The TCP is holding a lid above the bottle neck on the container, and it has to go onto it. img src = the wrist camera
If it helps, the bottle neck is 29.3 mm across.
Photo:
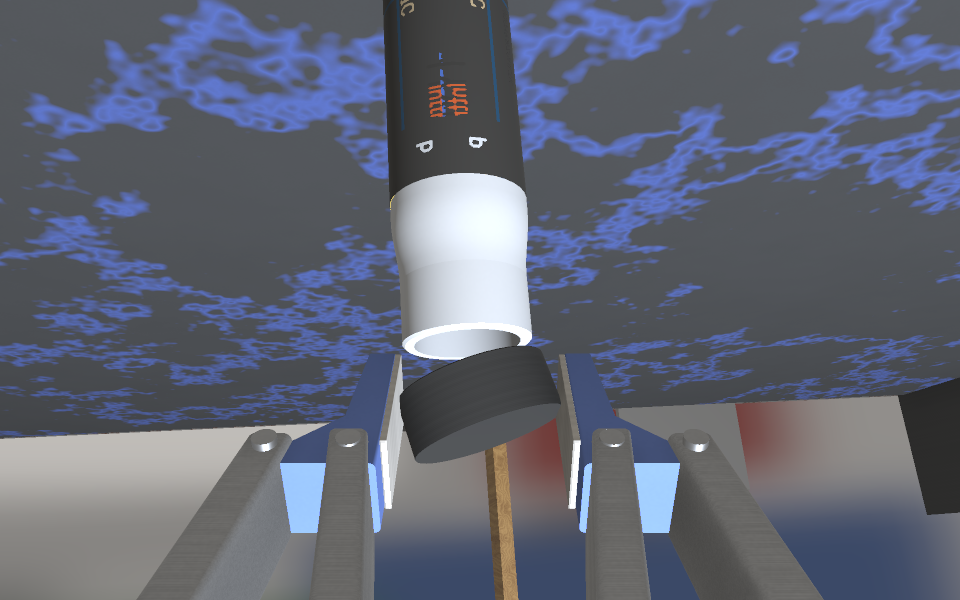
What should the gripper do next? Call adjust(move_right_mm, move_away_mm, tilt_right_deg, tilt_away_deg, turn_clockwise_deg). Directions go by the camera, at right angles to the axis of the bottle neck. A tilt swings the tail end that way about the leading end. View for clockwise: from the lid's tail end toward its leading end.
adjust(-0.1, -1.7, -15, 3, 0)
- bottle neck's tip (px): (467, 344)
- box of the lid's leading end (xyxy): [396, 344, 541, 408]
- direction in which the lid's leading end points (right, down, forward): [-0.33, -0.88, 0.34]
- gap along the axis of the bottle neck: 7.5 mm
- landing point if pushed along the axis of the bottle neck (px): (468, 346)
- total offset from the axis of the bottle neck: 1.7 mm
